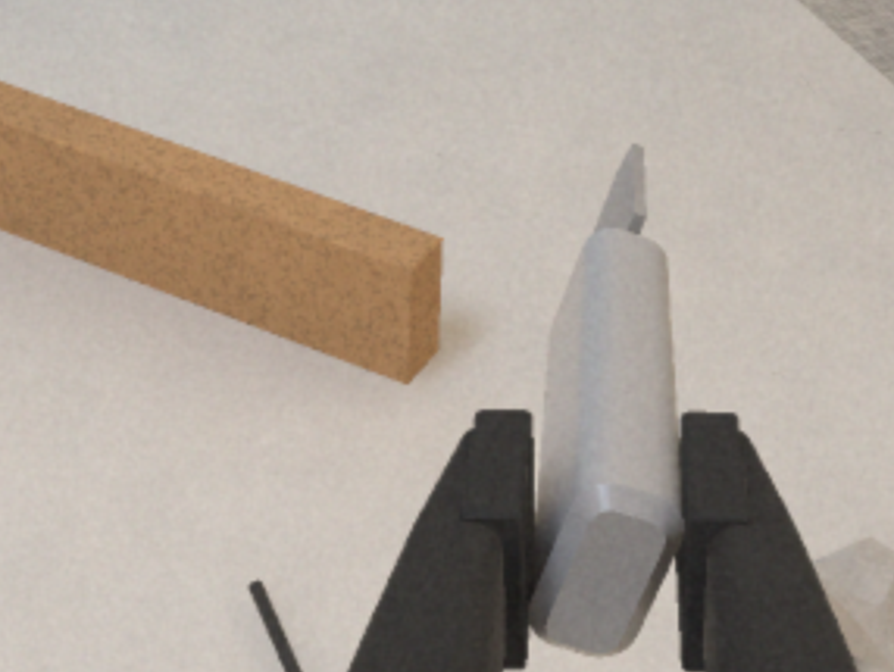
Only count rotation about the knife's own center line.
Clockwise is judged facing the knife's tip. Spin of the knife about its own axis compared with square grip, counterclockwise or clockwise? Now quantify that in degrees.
20° counterclockwise
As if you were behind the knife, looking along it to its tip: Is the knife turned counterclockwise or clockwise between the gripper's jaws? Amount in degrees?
20° clockwise
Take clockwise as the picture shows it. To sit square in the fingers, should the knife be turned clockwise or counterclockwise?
counterclockwise
